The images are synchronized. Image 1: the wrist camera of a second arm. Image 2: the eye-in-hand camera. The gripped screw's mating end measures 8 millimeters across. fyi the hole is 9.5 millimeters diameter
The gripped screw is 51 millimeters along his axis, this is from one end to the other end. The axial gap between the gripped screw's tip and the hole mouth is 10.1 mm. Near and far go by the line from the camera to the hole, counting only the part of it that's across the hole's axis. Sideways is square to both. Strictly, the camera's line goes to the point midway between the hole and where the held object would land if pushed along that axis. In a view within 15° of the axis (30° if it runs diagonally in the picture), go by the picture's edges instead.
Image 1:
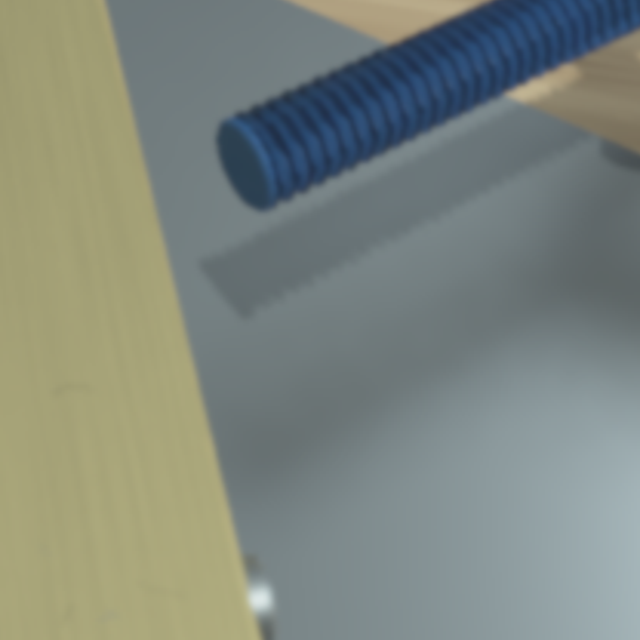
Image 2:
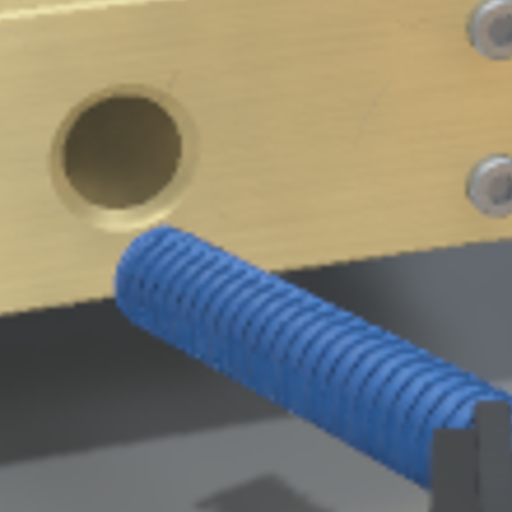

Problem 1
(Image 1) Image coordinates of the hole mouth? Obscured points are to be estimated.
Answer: (109, 128)

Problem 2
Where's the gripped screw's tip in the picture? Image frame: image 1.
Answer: (241, 166)

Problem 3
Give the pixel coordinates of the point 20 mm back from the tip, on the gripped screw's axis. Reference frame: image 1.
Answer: (441, 72)

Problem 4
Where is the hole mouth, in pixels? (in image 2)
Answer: (125, 158)

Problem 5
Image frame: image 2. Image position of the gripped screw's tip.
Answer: (155, 274)

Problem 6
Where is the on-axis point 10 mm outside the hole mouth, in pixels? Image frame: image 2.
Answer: (153, 202)

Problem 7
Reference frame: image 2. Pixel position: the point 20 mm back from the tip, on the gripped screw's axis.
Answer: (321, 363)

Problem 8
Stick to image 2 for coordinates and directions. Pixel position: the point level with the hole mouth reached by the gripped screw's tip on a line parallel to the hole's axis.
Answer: (127, 225)

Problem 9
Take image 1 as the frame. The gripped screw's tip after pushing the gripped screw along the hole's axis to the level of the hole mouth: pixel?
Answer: (111, 185)

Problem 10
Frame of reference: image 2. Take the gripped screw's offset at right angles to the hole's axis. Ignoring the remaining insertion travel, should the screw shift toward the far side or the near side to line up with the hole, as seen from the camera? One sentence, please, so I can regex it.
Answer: It should shift toward the near side.

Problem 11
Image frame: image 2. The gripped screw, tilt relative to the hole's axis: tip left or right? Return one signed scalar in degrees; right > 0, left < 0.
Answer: -20

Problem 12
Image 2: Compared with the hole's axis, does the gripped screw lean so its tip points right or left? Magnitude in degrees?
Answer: 20 degrees left

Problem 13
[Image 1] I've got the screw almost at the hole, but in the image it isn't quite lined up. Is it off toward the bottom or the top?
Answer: bottom
